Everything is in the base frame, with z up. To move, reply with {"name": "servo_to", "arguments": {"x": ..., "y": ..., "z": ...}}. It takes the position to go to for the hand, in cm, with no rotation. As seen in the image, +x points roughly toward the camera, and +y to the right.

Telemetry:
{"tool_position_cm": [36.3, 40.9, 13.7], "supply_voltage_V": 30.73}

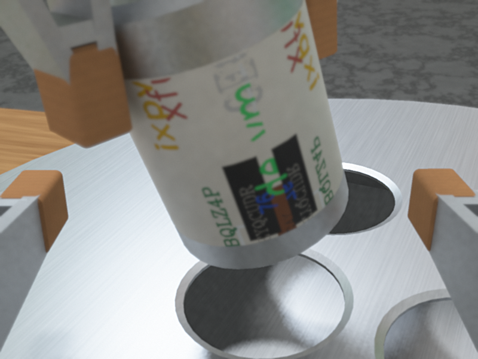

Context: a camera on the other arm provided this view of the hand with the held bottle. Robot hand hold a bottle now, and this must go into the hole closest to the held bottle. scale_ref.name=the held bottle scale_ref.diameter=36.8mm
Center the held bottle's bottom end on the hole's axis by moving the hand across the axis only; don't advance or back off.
{"name": "servo_to", "arguments": {"x": 36.2, "y": 40.8, "z": 13.7}}

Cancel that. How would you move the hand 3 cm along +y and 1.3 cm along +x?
{"name": "servo_to", "arguments": {"x": 37.6, "y": 43.9, "z": 13.7}}
